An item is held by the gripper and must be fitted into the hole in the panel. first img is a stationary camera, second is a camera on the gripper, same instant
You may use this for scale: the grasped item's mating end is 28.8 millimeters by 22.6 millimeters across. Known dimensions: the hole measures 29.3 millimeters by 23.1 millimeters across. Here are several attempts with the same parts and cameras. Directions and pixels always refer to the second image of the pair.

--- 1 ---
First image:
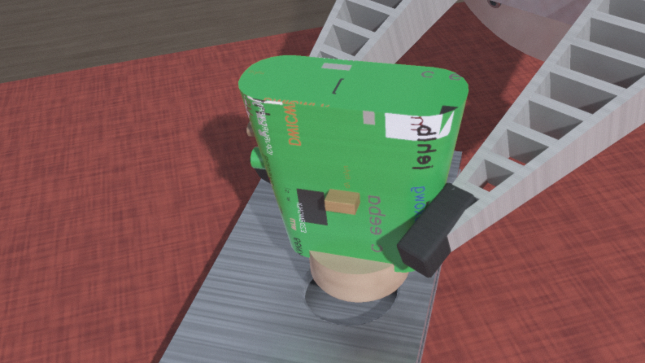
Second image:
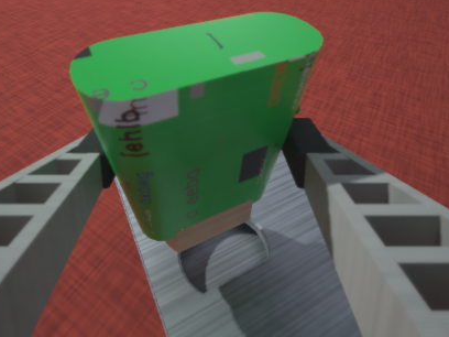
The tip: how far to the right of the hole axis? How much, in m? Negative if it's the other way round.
-0.0070
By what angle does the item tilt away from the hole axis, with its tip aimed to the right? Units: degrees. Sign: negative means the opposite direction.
-1
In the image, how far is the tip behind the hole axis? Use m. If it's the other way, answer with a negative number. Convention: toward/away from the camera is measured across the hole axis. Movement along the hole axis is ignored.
0.0022
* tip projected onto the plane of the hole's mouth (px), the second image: [203, 241]

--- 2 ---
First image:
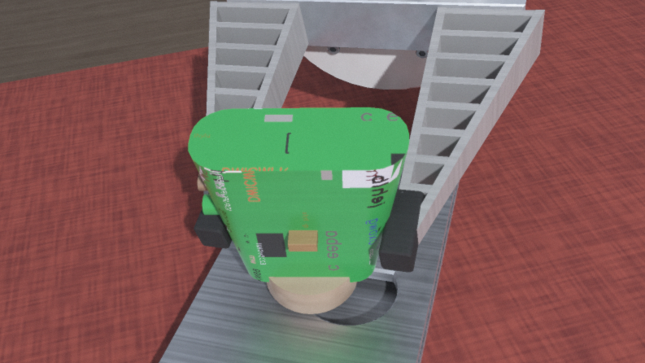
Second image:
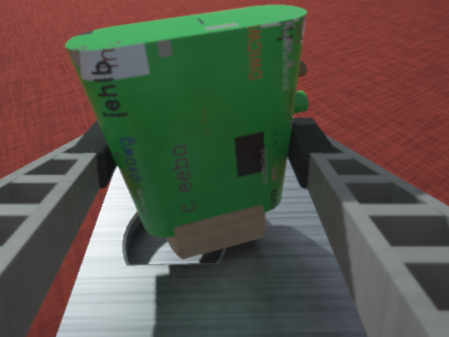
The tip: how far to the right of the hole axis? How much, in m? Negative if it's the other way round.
0.0120
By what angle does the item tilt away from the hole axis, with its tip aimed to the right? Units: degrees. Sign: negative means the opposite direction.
3
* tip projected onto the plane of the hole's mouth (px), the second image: [216, 231]

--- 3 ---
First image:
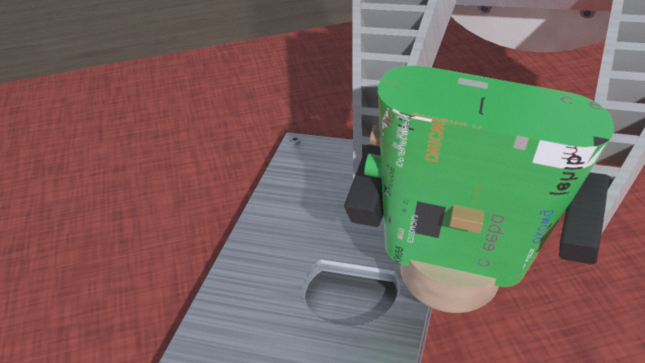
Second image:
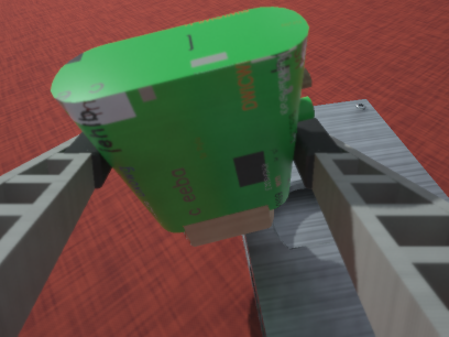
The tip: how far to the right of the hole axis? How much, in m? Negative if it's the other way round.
-0.0282
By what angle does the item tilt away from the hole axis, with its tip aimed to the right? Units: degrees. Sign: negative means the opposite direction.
7
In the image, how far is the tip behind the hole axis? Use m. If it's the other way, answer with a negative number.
-0.0100
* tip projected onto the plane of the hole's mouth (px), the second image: [229, 233]
